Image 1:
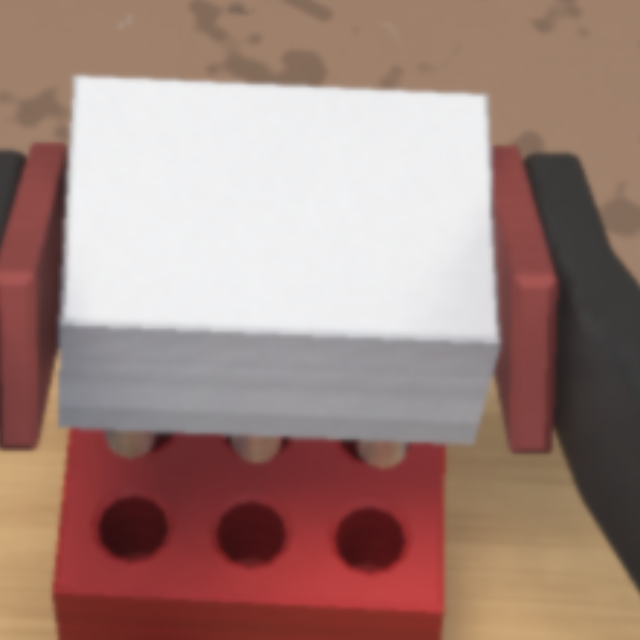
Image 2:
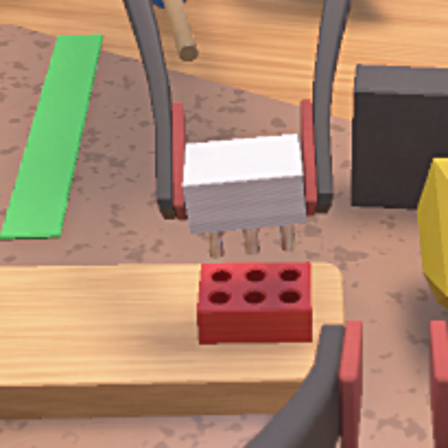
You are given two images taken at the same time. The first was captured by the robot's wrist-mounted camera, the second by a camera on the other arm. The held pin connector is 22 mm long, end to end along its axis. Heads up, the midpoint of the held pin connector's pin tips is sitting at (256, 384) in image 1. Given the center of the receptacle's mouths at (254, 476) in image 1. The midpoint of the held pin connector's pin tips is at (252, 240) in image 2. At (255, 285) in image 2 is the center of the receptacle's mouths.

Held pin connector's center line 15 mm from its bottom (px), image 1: (273, 262)
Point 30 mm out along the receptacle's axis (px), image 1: (252, 235)
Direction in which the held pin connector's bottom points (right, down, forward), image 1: [-0.06, 0.62, 0.78]
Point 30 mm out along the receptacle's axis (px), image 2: (251, 176)
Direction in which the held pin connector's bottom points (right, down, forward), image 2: [0.04, 0.82, 0.57]
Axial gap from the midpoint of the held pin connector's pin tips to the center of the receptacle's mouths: 12.7 mm
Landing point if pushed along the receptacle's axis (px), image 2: (254, 284)
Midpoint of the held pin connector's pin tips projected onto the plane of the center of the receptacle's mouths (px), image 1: (257, 478)

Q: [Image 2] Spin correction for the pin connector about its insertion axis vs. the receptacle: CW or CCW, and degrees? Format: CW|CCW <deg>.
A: CW 2.5

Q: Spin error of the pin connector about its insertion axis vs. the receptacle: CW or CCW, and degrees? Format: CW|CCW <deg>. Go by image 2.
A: CCW 2.5

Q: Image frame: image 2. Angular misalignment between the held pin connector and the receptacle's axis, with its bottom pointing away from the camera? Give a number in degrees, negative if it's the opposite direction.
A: -1.0

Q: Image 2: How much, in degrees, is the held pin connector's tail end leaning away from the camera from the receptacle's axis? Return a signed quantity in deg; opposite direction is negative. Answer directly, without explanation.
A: 1.0

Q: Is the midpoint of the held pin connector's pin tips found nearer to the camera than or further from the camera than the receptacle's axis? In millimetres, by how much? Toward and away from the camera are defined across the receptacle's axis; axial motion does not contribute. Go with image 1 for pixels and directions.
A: 0.1 mm nearer
